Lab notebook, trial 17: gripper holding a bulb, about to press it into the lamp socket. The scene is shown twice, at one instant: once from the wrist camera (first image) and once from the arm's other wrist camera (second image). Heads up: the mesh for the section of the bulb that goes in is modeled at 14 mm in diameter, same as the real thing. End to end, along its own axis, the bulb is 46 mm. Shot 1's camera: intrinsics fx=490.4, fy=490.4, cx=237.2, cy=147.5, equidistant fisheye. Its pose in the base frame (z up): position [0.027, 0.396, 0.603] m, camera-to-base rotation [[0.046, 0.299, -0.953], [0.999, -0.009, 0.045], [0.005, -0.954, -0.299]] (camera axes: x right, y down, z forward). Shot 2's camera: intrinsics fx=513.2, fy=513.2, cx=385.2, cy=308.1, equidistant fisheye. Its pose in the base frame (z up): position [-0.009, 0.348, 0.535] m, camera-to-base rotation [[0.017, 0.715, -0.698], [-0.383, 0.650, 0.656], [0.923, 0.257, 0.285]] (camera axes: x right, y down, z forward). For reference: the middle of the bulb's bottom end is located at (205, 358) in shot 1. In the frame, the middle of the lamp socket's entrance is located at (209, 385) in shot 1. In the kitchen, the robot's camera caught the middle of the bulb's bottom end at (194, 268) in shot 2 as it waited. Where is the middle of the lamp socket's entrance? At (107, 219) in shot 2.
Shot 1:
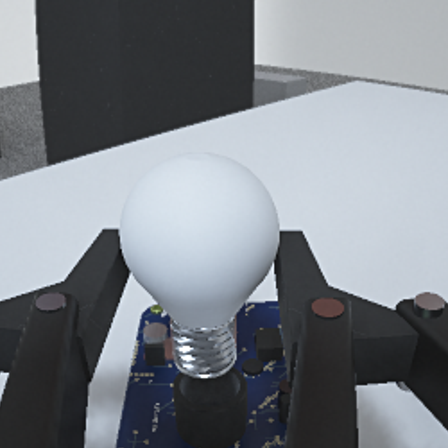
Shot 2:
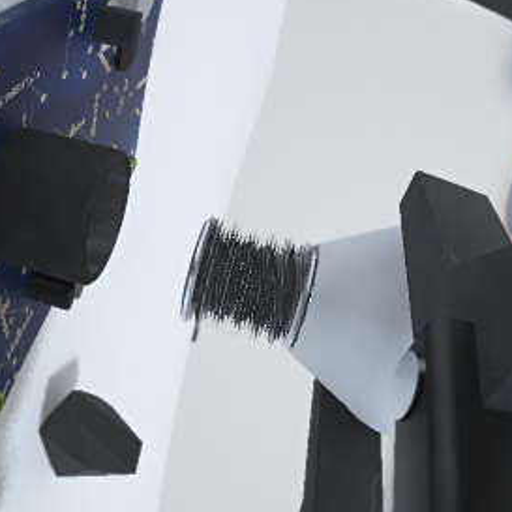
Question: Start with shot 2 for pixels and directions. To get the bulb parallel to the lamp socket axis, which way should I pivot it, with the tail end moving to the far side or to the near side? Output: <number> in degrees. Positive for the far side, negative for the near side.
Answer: 0

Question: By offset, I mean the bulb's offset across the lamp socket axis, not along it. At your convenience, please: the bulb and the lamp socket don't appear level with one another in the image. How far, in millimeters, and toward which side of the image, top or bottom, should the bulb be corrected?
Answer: Toward the top, 3.0 mm

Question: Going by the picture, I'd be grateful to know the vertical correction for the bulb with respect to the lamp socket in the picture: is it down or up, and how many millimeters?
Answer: Up, 3.0 mm

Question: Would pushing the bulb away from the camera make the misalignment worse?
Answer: No
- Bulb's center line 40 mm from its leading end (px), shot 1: (198, 190)
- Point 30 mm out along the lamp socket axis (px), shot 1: (206, 284)
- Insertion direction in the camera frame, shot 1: [-0.01, 0.95, 0.30]
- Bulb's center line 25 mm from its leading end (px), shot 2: (384, 319)
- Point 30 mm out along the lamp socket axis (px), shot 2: (321, 278)
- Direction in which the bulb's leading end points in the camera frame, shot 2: [-0.93, -0.25, -0.28]
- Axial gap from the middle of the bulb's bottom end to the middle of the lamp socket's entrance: 13.7 mm
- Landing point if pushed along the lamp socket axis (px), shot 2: (92, 239)
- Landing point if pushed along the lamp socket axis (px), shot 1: (206, 400)
